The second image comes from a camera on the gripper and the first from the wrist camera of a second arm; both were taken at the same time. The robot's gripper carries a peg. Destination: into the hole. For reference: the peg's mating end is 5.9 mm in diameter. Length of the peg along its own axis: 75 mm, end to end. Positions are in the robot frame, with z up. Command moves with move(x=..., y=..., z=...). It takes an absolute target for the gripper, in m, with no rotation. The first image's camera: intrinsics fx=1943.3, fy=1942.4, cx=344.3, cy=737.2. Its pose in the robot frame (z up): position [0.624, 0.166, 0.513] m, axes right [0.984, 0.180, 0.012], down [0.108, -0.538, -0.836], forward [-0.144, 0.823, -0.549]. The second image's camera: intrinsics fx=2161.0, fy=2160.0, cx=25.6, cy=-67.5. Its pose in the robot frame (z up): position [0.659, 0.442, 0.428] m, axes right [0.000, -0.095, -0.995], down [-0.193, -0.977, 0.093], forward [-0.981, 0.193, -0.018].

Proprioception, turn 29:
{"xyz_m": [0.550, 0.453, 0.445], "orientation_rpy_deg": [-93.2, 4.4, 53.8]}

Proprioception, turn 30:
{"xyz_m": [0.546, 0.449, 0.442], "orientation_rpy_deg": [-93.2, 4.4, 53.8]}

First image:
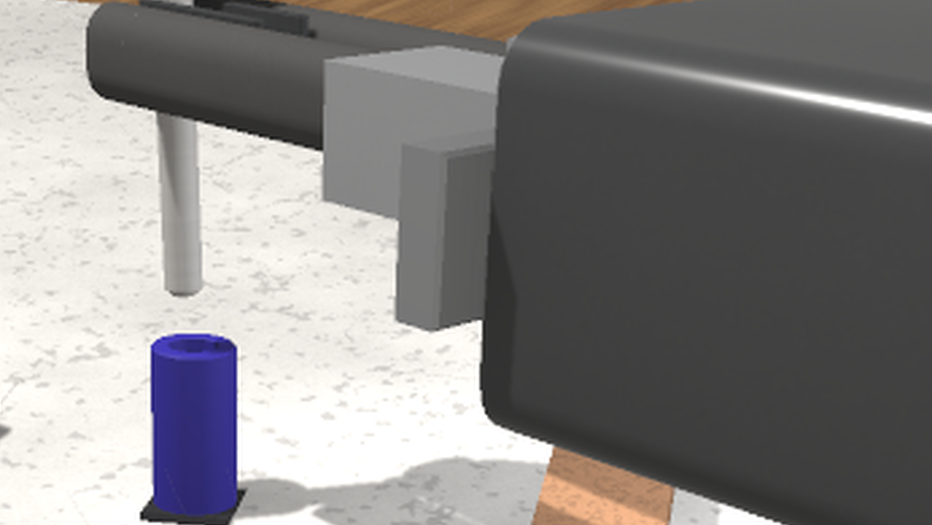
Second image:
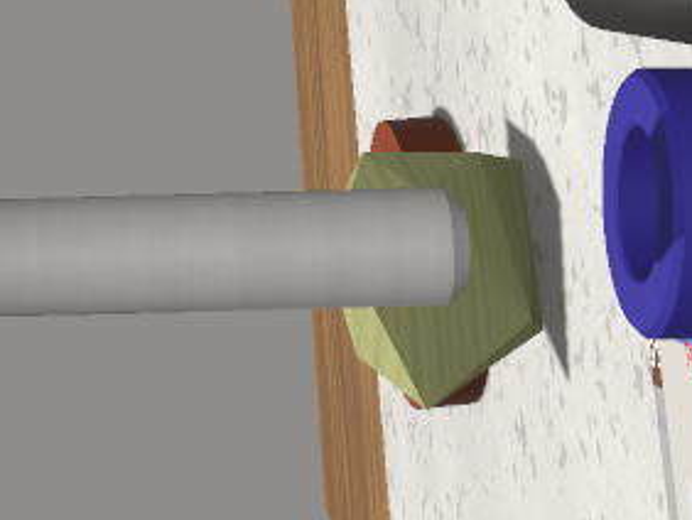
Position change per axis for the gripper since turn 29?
[-0.004, -0.004, -0.003]
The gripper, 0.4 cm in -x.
move(x=0.542, y=0.449, z=0.442)
